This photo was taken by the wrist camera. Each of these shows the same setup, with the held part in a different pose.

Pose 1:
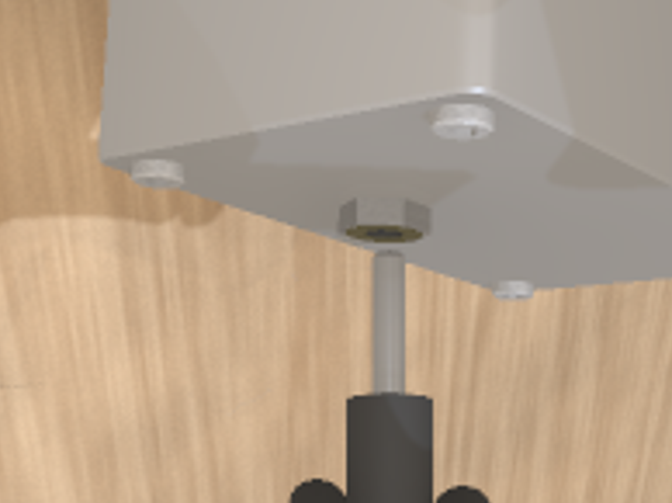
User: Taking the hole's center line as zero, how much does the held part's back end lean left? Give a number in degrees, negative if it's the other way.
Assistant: -2

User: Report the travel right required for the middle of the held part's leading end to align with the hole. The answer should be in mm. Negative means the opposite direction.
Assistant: -1
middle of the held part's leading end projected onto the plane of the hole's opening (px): (389, 249)
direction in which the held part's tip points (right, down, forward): [0.01, -0.98, 0.20]

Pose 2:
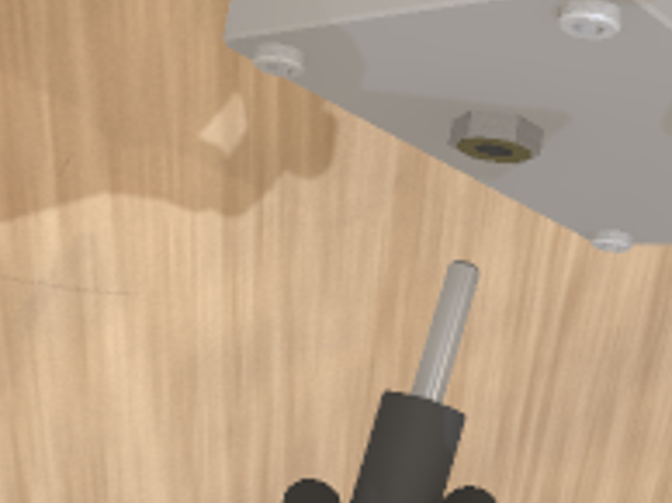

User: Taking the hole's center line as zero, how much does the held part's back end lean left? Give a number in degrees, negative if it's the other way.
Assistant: +8

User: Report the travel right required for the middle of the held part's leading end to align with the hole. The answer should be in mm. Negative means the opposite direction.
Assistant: +1
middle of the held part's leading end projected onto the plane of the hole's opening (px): (480, 169)
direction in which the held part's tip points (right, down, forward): [0.29, -0.94, 0.18]

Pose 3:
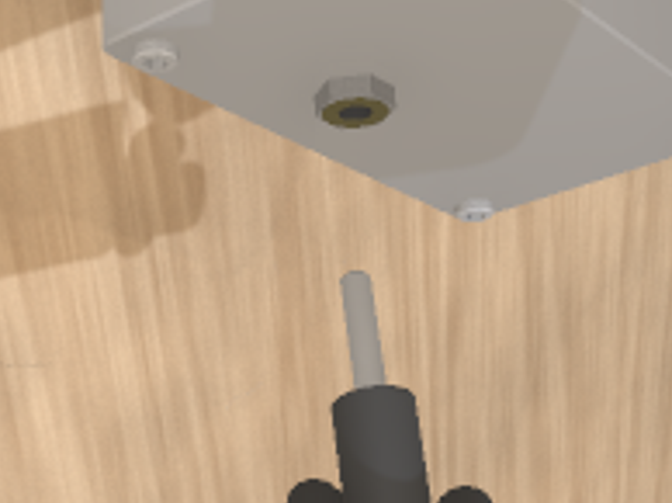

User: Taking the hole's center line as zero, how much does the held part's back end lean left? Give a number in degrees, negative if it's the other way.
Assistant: -4

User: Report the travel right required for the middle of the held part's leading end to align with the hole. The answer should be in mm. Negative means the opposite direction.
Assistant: +1
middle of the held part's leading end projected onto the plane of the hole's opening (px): (345, 110)
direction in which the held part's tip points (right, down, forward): [-0.11, -0.88, 0.47]

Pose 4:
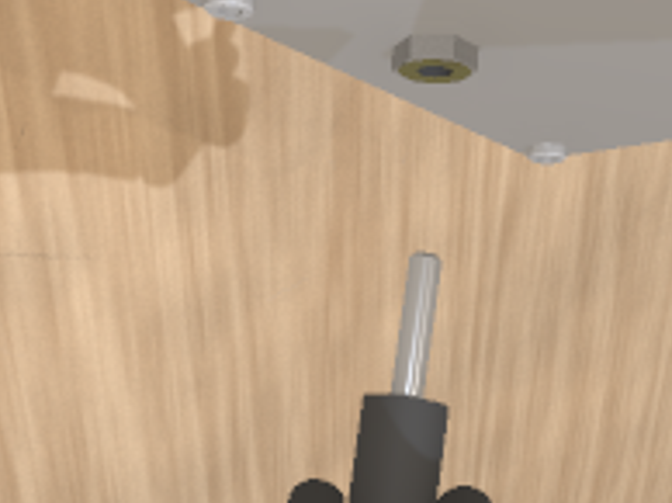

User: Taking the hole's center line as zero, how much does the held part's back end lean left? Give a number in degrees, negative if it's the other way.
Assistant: +6

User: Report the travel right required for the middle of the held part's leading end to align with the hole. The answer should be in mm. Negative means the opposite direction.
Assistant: 0
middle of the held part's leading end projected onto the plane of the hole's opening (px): (433, 65)
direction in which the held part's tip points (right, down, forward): [0.15, -0.98, 0.17]

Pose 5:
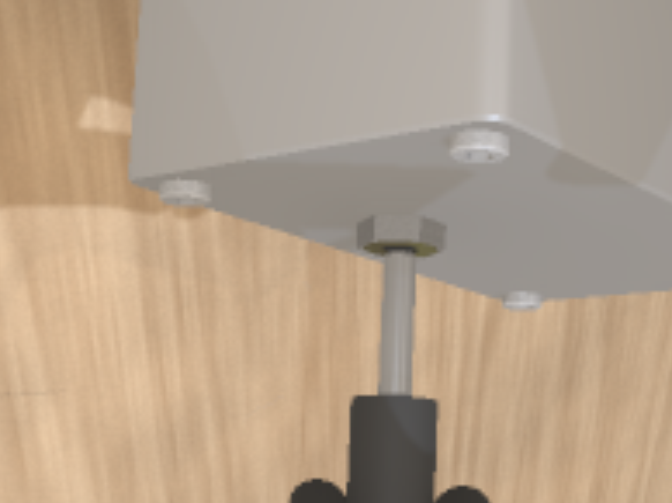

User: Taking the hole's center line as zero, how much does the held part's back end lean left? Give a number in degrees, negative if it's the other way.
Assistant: 0

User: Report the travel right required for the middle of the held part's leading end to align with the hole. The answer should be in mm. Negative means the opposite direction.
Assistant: 0
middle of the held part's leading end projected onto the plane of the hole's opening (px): (400, 249)
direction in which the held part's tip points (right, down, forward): [0.05, -0.98, 0.17]

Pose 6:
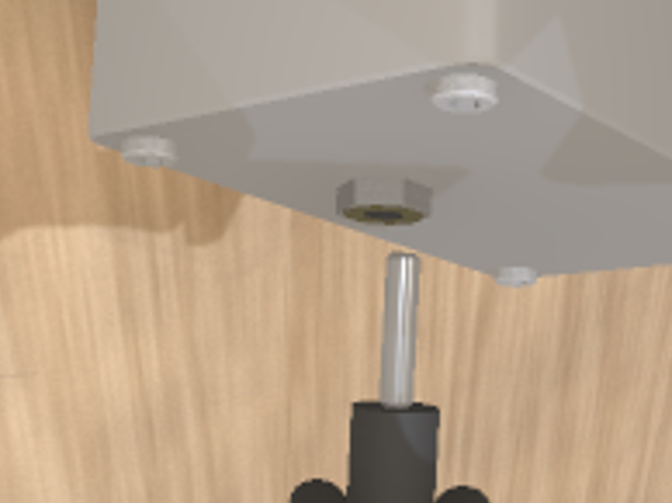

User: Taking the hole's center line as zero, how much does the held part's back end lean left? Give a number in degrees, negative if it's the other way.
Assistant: +1

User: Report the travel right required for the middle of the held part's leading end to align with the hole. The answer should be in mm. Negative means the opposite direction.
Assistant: -3
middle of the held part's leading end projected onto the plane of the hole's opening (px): (404, 227)
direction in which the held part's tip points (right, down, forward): [0.05, -1.00, -0.08]

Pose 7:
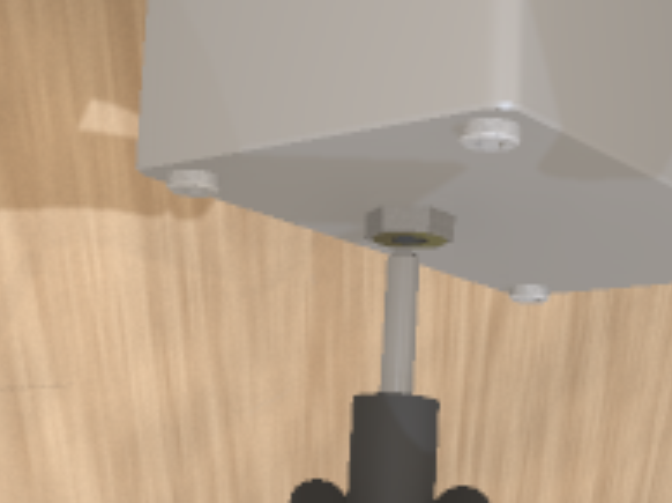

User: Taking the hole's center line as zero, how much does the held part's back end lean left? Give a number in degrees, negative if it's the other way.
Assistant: +1

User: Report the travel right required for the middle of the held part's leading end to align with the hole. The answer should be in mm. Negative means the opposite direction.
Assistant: +1
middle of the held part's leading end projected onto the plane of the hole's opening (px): (404, 243)
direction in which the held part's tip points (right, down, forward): [0.06, -0.98, 0.21]

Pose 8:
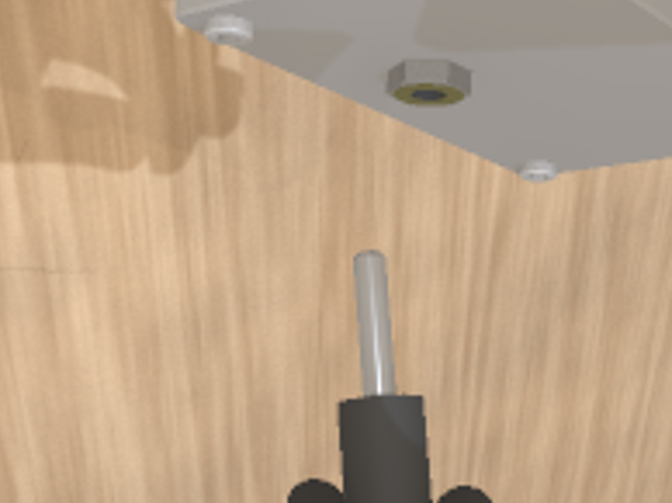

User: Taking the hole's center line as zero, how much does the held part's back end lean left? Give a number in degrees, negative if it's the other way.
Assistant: -7

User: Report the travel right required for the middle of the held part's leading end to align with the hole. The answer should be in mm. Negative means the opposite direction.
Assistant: +7
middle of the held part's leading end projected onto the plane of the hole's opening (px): (376, 74)
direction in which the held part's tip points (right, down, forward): [-0.07, -0.98, 0.17]
